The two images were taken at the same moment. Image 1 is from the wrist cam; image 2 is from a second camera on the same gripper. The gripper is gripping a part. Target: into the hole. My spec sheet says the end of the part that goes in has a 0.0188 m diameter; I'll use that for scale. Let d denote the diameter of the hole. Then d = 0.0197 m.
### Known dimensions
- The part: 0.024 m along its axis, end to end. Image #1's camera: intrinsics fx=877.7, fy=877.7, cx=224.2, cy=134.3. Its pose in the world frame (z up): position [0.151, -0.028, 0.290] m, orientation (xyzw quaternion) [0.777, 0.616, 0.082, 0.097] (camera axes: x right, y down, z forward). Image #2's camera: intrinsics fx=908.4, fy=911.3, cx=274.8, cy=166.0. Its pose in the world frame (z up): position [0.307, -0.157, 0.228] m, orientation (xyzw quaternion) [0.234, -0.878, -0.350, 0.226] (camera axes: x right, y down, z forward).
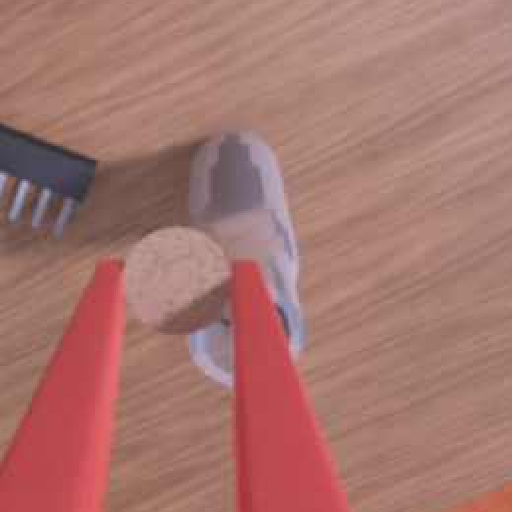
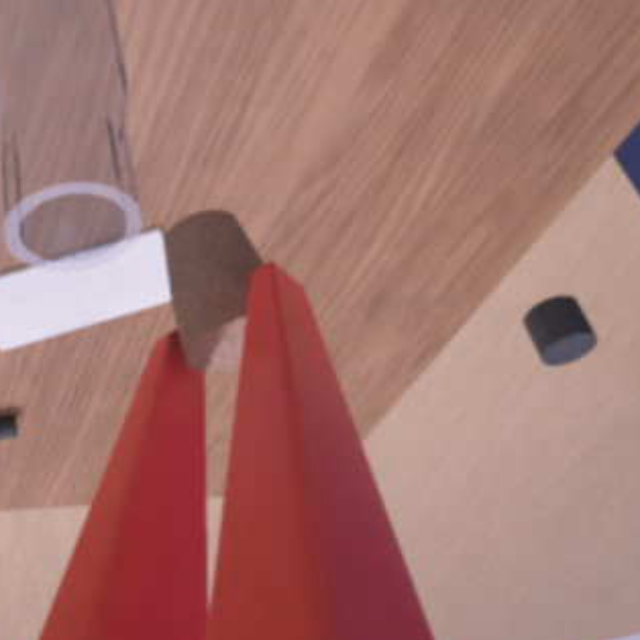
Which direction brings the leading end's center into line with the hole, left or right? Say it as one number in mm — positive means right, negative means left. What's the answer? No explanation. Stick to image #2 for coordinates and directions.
-23.0
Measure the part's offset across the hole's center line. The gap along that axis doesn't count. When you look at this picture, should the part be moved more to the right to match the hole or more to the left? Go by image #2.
left
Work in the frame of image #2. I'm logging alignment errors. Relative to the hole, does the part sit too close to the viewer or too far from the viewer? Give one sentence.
It sits too far from the viewer.
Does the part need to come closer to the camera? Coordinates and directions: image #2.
Yes.
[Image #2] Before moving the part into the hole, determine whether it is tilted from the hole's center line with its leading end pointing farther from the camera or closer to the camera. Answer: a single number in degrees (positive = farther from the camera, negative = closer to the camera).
-6.3
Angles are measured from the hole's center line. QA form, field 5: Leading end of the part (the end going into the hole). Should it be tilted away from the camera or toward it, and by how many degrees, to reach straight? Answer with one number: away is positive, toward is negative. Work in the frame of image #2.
6.3°
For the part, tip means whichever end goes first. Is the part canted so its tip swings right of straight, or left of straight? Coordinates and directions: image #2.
Left
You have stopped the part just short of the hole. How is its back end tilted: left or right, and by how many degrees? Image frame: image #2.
Right, 6.1°
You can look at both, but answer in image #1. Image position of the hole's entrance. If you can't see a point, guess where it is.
(245, 334)
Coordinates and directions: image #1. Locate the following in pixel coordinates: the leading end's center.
(183, 250)
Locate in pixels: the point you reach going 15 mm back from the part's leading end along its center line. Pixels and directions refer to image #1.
(179, 268)
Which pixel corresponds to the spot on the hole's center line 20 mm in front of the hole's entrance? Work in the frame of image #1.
(248, 383)
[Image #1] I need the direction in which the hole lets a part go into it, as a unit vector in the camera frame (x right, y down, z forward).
[-0.01, -0.25, 0.97]
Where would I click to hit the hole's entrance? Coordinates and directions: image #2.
(74, 229)
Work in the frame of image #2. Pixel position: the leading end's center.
(200, 233)
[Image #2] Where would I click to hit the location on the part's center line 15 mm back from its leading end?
(224, 299)
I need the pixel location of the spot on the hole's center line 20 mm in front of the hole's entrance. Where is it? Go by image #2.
(84, 319)
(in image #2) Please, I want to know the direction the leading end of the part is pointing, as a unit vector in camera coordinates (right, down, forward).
[-0.33, -0.77, 0.55]
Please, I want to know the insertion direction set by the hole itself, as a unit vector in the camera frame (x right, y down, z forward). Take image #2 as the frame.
[-0.23, -0.72, 0.65]
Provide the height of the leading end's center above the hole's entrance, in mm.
1.3
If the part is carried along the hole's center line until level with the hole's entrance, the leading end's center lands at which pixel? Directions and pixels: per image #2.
(199, 228)
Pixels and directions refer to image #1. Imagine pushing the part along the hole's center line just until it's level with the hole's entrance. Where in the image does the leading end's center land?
(183, 248)
